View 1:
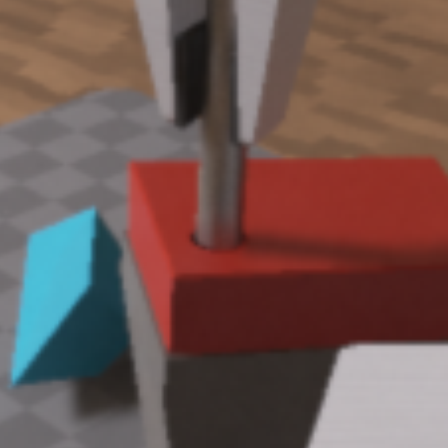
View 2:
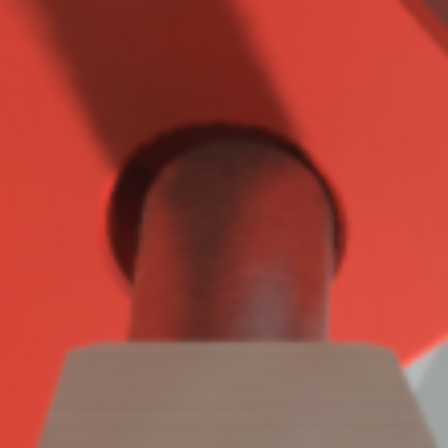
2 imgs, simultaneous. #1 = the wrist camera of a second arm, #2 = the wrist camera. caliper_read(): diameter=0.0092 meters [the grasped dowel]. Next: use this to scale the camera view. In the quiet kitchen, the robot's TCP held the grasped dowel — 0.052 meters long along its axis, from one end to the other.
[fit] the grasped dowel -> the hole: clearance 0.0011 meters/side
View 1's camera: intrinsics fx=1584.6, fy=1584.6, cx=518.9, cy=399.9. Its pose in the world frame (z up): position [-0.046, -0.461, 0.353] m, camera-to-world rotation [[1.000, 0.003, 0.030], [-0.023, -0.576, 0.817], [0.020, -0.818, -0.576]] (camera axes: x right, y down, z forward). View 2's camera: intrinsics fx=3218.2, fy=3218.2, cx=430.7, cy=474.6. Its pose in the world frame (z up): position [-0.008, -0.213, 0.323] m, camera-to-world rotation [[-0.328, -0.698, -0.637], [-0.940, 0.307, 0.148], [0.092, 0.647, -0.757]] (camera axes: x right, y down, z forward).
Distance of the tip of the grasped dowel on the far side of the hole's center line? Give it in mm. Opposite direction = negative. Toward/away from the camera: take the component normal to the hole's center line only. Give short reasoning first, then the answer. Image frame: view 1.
View 1: tip at (219, 238), hole at (219, 237)
View 2: tip at (237, 224), hole at (222, 230)
Let g be the gap along the axis, d the offset away from view 1's camera, and s the offset to the right in view 1
s ≈ 0.1 mm
In view 1 it looks -0.3 mm out along the axis: 0.89 g + 0.46 d = -0.3
In view 2 it looks 0.7 mm across the axis (right is positive): -0.85 d - 0.53 s = 0.7
Solving: g = 0.1 mm, d = -0.9 mm
So: -0.9
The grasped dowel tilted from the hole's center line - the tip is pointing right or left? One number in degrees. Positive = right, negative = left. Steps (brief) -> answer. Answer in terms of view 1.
Tip at (219, 238)
30 mm back along its center line: (227, 96)
If it were straight, that would be at (227, 96)
The difference has a component of 0.3 px left
At about 5.43 px/mm, that's 0.3 / 5.43 = 0.1 mm
Its rear end leans asin(0.1 / 30) = 0° that way
So: 0
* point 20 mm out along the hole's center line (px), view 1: (224, 144)
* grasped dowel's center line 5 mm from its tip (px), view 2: (233, 277)
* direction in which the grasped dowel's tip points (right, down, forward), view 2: [-0.01, -0.57, 0.82]
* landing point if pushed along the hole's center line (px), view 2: (238, 222)
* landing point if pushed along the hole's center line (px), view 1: (219, 239)
